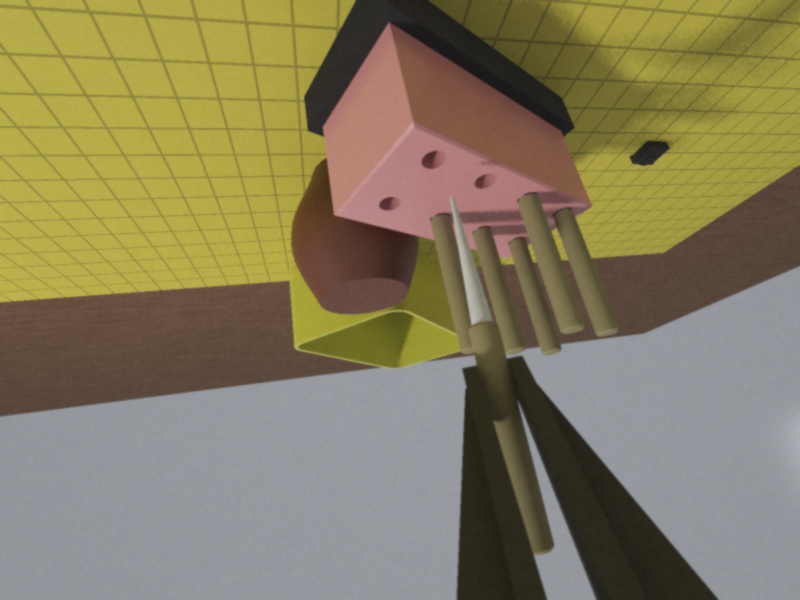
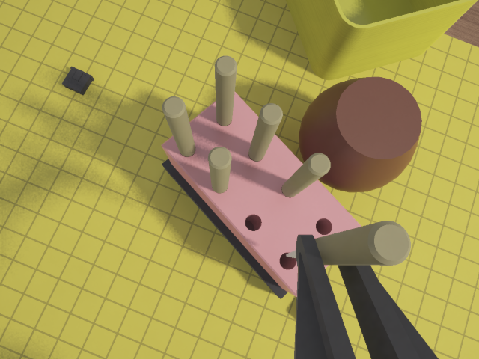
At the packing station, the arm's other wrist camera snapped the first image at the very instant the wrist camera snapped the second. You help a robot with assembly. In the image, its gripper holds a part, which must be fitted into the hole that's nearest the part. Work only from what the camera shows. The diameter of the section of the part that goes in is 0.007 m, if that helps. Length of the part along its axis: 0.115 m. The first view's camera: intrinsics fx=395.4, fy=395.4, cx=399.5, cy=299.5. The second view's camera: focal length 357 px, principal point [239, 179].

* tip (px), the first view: [451, 197]
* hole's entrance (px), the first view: [433, 160]
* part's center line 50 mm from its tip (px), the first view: [483, 326]
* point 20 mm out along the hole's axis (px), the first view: [445, 203]
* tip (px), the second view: [287, 255]
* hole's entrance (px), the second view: [287, 260]
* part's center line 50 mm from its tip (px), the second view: [312, 252]
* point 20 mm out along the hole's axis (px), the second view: [295, 262]
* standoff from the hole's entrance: 15.8 mm
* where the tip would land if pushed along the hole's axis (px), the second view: [282, 254]
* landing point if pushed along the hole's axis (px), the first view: [443, 163]

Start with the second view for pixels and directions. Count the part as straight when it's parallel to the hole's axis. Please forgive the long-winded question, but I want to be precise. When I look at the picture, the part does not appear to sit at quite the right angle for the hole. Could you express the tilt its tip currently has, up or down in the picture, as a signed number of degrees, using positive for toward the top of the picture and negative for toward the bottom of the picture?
-2°

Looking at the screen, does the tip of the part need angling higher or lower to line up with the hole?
Higher

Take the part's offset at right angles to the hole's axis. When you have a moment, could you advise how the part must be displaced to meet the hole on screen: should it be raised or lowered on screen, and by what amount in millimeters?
Lowered, 3.5 mm

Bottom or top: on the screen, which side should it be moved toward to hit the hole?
bottom

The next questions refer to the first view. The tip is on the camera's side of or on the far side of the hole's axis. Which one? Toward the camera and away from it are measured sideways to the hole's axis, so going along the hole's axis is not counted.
far side

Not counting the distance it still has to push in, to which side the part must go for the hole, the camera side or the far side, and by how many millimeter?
To the camera side, 3.6 mm.
